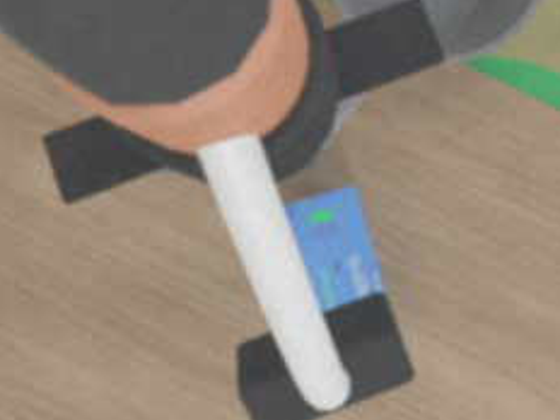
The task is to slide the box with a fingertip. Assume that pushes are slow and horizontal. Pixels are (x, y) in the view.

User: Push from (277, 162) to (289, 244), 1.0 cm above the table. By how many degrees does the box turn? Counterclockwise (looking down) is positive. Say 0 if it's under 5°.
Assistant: 19
